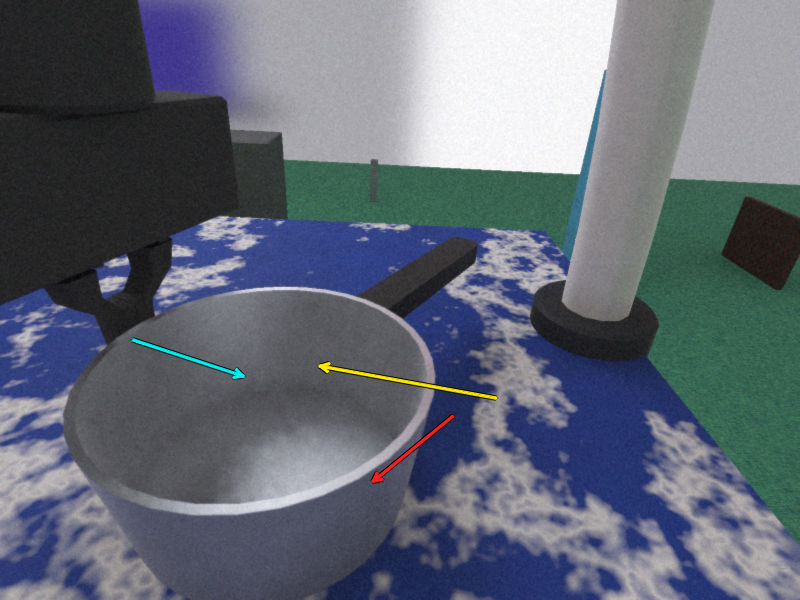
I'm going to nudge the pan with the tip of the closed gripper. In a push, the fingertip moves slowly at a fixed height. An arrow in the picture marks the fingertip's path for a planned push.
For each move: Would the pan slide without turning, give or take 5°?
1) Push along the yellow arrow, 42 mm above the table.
No
